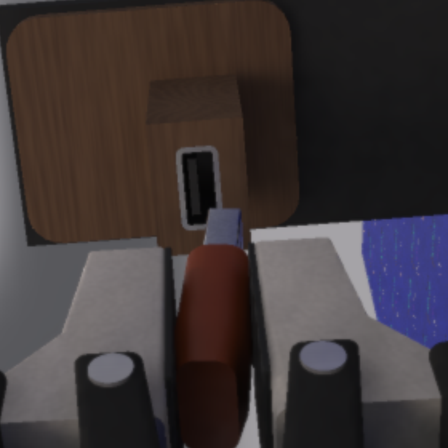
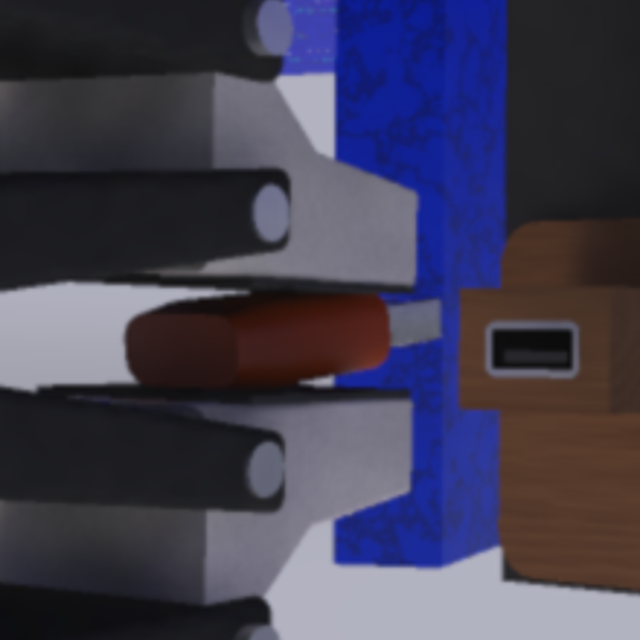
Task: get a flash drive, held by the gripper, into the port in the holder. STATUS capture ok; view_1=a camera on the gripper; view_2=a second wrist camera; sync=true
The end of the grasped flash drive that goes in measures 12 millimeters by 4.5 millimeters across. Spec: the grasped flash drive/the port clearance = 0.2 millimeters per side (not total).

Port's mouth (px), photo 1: (199, 188)
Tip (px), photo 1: (227, 245)
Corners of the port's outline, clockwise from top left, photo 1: (180, 153), (212, 150), (218, 223), (187, 225)
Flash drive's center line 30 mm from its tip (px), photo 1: (210, 386)
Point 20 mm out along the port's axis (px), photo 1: (201, 240)
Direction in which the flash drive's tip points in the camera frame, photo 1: [0.10, -0.41, 0.91]
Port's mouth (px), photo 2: (531, 349)
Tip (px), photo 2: (395, 316)
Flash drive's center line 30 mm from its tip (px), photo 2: (208, 346)
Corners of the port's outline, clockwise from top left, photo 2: (491, 328), (573, 329), (573, 370), (491, 368)
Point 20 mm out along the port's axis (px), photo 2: (423, 349)
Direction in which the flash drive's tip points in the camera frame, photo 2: [0.39, -0.13, 0.91]
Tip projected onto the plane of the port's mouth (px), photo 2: (527, 320)
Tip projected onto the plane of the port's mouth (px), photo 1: (221, 182)
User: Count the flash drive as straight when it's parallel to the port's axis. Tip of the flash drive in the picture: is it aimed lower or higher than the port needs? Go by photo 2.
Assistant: higher
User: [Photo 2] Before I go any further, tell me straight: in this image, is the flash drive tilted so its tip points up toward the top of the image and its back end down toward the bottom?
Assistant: Yes
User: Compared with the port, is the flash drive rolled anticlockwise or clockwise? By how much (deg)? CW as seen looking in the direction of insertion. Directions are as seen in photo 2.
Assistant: Clockwise, 1°
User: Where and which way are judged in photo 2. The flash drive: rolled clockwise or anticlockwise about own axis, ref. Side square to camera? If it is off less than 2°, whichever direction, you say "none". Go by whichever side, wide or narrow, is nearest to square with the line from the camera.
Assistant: Clockwise
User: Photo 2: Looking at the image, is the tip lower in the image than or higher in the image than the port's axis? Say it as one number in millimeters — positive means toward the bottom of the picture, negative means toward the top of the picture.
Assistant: -3.5
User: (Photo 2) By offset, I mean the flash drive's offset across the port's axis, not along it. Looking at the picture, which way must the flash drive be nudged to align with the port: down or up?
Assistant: Down
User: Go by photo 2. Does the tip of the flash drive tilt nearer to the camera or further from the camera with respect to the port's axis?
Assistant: Further
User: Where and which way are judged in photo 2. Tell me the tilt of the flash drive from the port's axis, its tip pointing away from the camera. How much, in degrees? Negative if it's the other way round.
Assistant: 7
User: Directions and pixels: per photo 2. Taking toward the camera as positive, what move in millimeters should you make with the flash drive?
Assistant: 0.8 mm
